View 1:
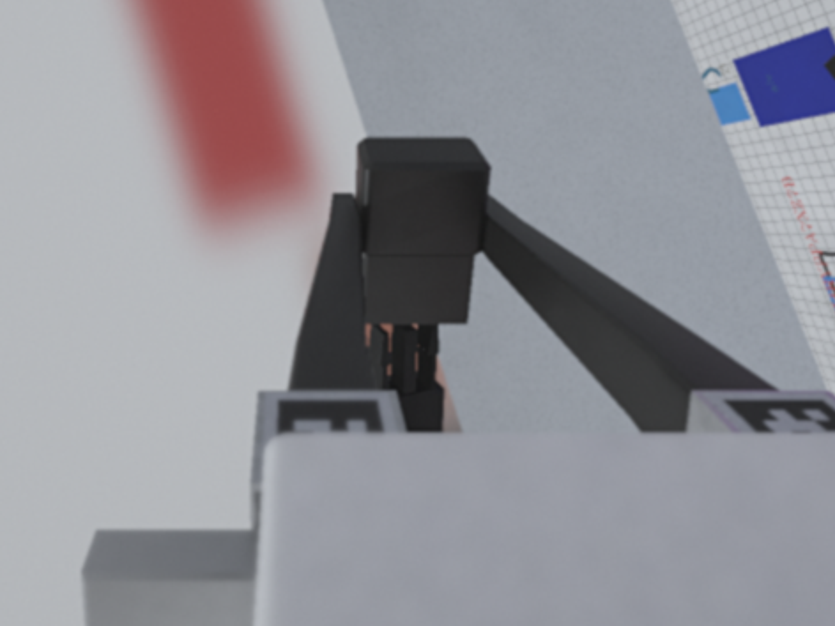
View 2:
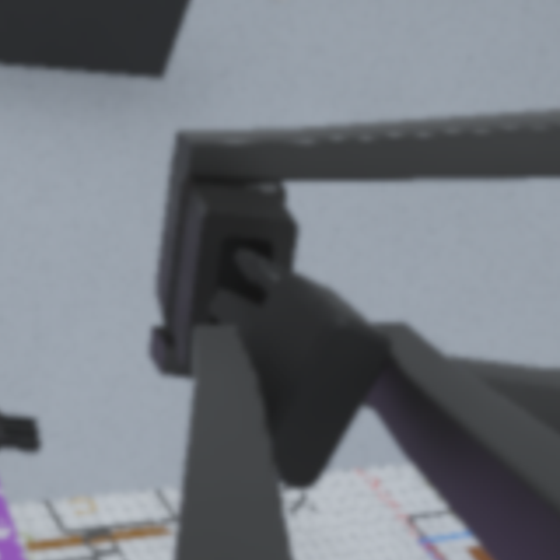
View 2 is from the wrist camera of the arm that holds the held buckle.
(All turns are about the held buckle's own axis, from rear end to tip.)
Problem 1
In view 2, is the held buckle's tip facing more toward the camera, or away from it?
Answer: Away

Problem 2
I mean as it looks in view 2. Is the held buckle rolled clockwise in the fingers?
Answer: Yes

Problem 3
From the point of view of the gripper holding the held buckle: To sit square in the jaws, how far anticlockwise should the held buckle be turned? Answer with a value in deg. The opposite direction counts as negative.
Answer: 29.1
